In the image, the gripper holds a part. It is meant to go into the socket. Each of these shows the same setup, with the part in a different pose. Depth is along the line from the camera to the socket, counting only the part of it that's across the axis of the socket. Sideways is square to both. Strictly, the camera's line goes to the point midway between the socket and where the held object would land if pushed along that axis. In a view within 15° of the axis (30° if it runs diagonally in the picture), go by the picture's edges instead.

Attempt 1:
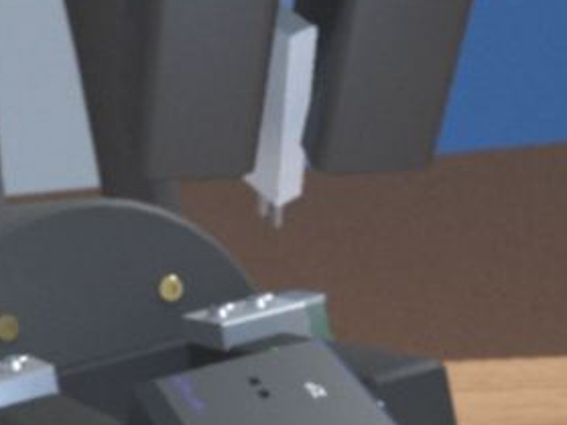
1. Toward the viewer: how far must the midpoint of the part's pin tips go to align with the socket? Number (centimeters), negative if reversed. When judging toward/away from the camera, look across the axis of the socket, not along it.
0.3
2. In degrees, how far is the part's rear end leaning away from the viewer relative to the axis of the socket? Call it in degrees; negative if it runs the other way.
-12
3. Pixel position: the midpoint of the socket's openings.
[258, 387]

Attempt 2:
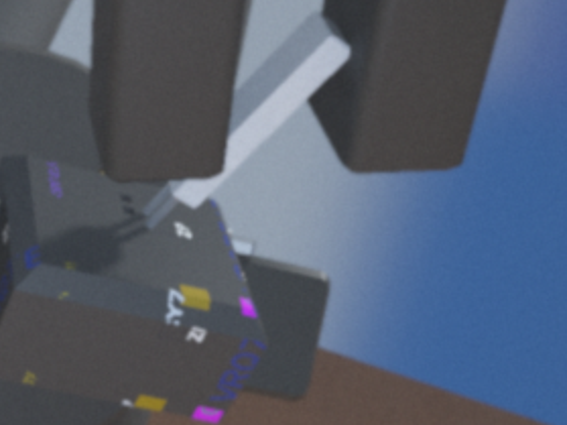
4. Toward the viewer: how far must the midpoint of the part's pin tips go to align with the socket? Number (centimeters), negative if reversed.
-0.2
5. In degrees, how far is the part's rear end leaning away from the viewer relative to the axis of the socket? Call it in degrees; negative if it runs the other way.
7
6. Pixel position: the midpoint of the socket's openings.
[127, 204]

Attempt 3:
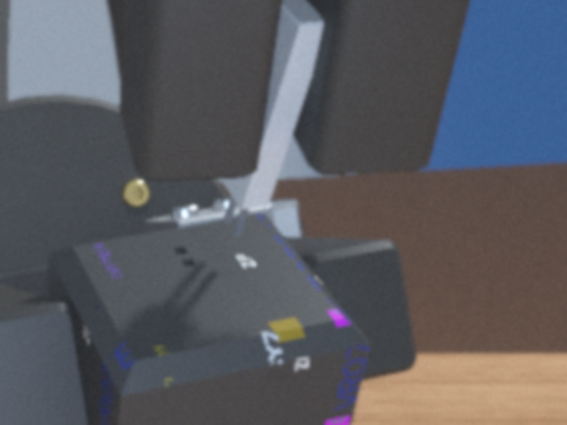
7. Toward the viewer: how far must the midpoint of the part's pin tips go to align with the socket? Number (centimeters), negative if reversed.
0.3
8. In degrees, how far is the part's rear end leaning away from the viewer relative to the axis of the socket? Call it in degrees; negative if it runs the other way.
-3
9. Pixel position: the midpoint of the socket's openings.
[184, 256]

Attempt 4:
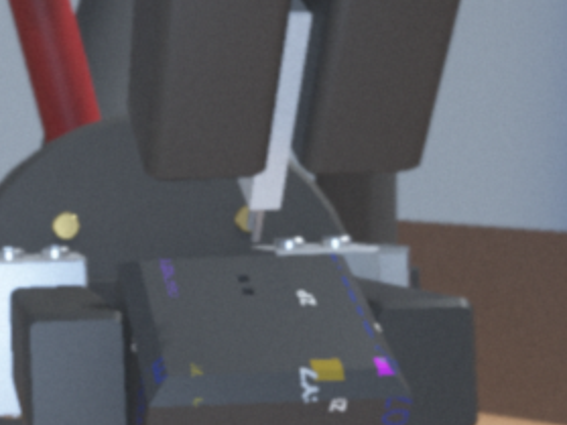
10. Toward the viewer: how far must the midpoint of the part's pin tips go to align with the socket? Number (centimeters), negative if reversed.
0.0
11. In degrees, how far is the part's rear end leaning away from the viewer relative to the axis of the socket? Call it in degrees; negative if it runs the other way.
0
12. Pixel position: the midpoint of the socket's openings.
[245, 284]

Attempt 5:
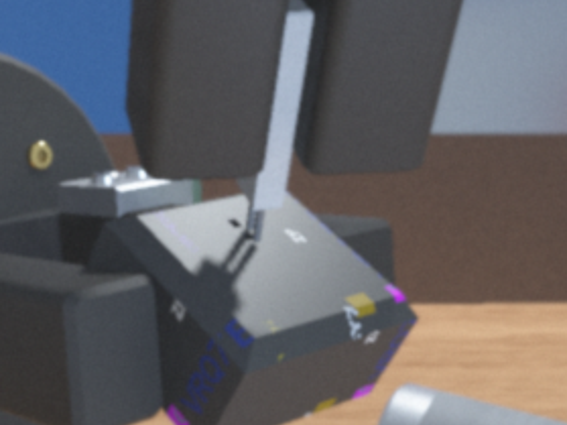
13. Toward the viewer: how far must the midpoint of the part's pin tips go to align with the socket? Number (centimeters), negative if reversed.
0.0
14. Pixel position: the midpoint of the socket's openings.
[241, 229]

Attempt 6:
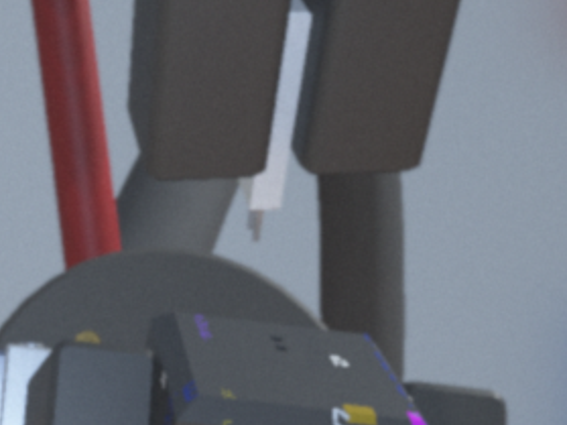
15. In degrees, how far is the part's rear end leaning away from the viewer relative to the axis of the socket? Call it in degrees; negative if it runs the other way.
-17
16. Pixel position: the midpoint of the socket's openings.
[278, 343]

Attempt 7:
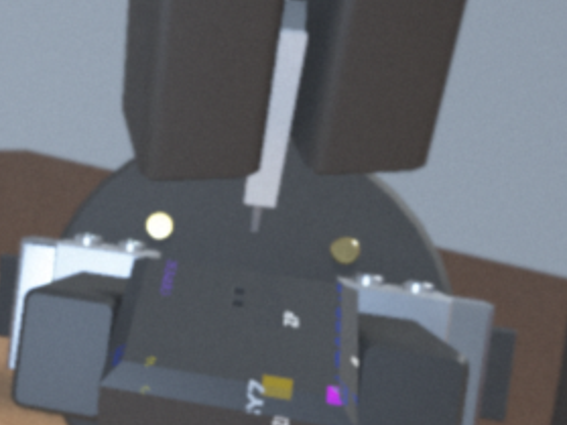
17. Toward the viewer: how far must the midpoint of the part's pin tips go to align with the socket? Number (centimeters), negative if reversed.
-0.1
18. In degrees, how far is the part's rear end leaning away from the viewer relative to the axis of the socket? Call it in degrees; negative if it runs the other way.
-9
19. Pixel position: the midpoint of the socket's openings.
[238, 296]
